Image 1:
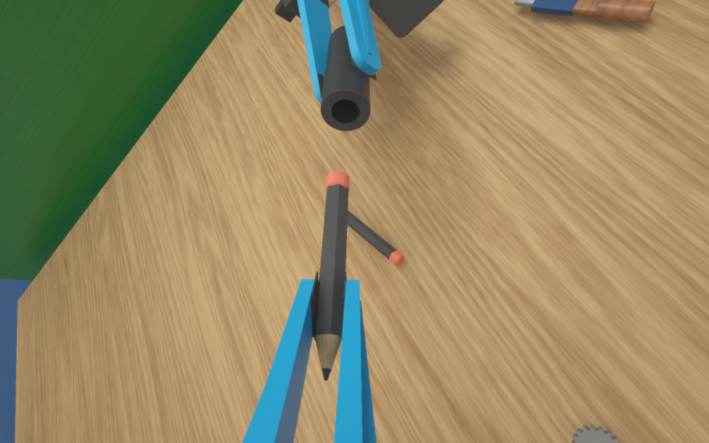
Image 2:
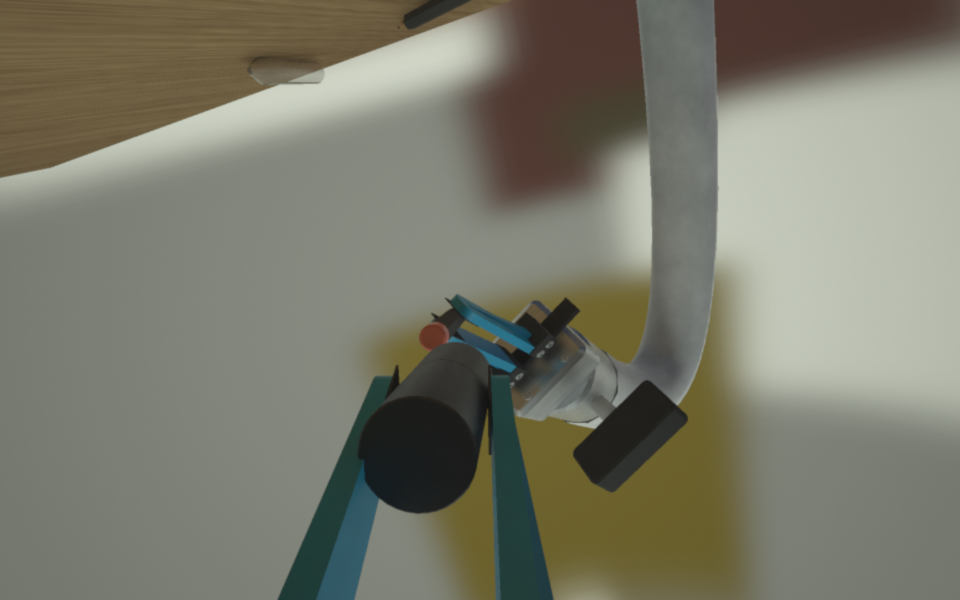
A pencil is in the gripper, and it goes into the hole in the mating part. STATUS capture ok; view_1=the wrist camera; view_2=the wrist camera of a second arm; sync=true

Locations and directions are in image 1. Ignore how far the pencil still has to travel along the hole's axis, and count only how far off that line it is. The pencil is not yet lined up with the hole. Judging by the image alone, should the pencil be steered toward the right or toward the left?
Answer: Toward the right

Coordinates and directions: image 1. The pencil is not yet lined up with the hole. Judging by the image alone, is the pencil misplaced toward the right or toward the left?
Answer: Toward the left

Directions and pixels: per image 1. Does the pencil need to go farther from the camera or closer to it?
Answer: Closer to the camera, by 14 mm.
